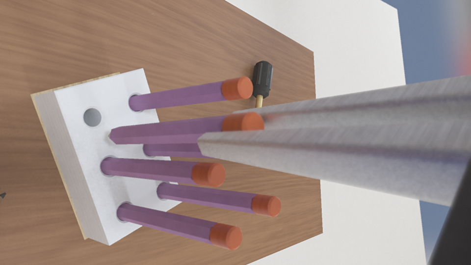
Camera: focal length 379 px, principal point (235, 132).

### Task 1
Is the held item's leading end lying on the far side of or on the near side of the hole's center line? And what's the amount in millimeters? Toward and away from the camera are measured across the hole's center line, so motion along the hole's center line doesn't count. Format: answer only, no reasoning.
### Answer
6 mm to the far side
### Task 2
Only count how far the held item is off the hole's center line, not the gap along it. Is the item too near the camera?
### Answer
No
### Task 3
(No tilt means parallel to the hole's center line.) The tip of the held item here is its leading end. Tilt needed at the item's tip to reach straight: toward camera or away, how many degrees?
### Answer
Toward, 5°
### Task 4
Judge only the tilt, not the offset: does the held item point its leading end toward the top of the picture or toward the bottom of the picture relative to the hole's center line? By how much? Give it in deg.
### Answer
1° down
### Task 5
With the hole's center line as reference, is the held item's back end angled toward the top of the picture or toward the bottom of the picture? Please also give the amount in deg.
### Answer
1° up
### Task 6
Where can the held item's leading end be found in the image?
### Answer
(108, 136)
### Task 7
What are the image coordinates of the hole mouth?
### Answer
(93, 117)
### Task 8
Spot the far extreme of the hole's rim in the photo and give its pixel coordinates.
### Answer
(102, 116)
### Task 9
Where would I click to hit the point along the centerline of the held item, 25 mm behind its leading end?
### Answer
(127, 134)
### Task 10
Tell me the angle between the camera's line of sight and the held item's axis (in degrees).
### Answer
22
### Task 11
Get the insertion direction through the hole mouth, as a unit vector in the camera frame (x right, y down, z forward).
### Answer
[-0.72, 0.02, 0.70]
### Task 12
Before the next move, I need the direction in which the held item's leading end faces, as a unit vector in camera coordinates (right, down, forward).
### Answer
[-0.65, 0.03, 0.76]
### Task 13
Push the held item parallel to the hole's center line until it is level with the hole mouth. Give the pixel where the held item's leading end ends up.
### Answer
(105, 136)
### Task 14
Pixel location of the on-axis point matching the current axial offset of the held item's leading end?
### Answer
(97, 116)
